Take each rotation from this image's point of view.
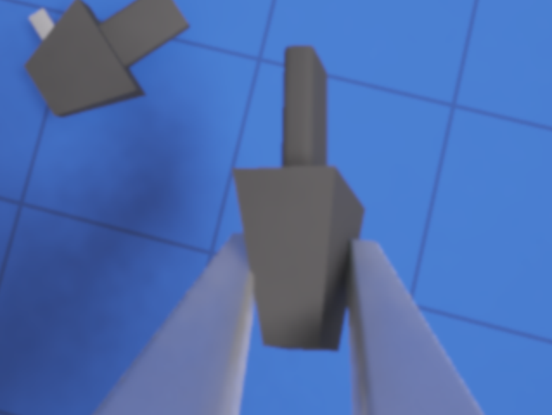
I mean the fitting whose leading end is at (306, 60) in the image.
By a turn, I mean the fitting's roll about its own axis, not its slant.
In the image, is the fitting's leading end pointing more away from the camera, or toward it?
Away

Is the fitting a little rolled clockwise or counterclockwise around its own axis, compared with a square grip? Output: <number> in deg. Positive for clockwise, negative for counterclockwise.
-12
